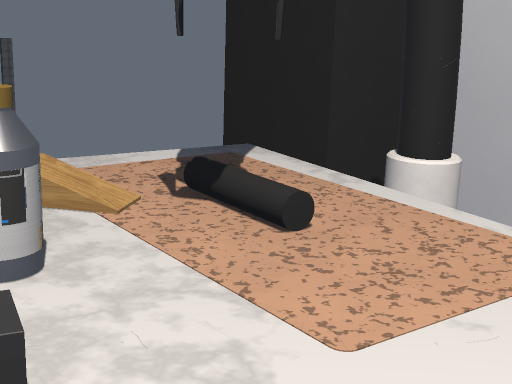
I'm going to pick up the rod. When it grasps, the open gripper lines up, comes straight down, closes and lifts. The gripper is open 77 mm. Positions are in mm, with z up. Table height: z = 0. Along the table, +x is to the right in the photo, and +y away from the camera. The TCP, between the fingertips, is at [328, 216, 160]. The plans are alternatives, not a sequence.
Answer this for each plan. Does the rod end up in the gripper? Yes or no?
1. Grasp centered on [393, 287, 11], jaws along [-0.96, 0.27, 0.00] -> No
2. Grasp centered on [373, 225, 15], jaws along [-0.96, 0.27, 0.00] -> No
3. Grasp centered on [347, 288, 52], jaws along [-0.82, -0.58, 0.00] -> No
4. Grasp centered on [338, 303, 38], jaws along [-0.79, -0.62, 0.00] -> No
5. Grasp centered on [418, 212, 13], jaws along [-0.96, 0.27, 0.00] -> No
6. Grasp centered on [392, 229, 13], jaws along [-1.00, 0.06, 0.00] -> No
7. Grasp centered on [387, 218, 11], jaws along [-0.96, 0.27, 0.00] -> No
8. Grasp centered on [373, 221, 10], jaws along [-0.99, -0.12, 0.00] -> No
